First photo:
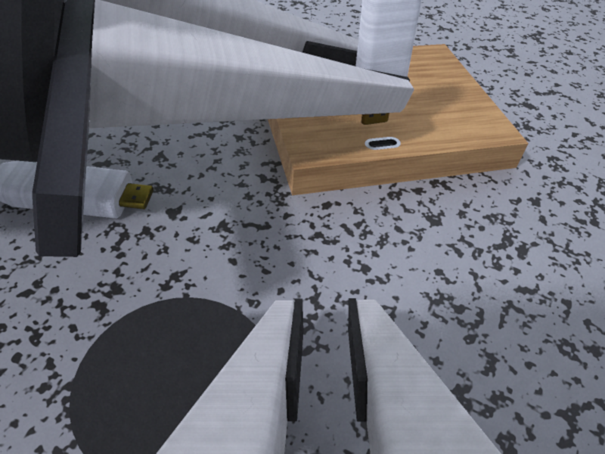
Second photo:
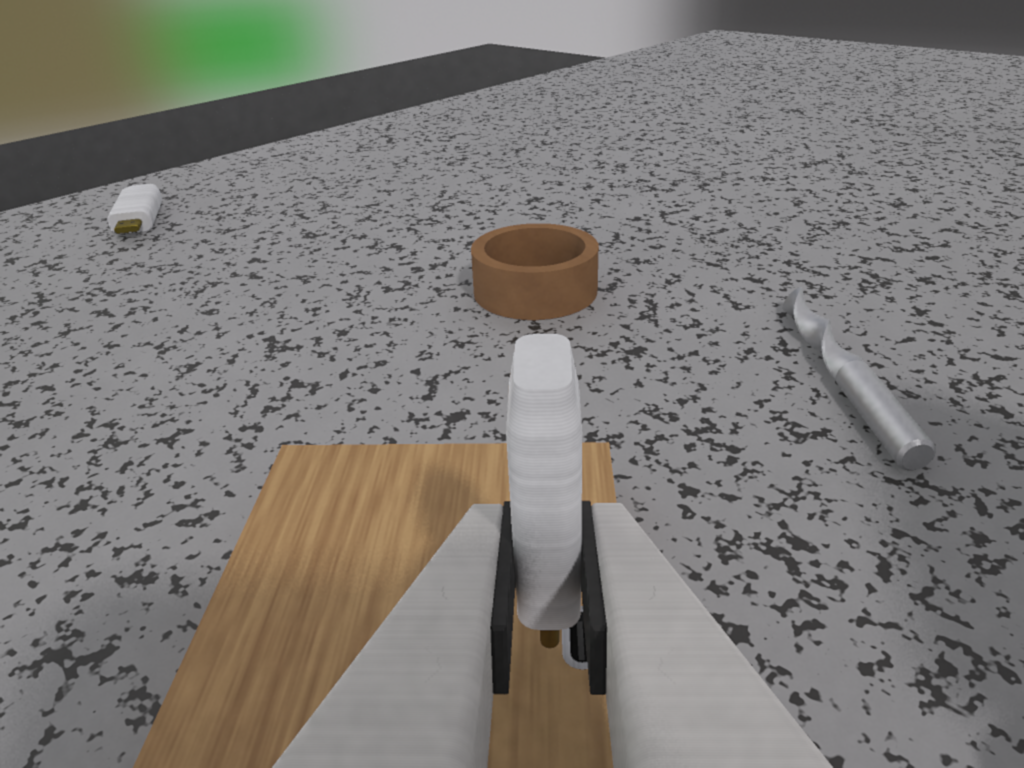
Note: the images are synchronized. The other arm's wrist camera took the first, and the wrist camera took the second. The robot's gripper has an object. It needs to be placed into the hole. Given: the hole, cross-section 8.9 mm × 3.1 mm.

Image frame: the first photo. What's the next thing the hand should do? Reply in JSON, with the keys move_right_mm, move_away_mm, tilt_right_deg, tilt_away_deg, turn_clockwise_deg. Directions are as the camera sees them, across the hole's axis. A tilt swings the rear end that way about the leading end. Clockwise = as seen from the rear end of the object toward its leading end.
{"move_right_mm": 3.7, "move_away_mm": -2.9, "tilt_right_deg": 3, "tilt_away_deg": 1, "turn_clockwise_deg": 0}
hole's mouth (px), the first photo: (382, 143)
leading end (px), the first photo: (374, 121)
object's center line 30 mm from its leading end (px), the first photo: (388, 22)
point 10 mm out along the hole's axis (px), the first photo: (389, 115)
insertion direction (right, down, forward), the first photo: [-0.06, 0.67, 0.74]
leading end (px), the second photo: (549, 623)
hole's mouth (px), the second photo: (580, 636)
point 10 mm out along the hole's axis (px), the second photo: (581, 584)
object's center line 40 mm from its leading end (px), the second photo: (543, 374)
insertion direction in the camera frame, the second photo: [0.03, 0.84, 0.53]
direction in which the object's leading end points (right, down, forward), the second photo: [0.05, 0.82, 0.58]
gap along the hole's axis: 4.9 mm
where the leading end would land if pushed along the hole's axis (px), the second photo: (549, 648)
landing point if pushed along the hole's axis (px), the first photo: (371, 135)
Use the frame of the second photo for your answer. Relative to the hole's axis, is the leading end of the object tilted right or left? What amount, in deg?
0 deg
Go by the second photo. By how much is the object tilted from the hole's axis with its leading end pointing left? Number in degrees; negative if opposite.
0
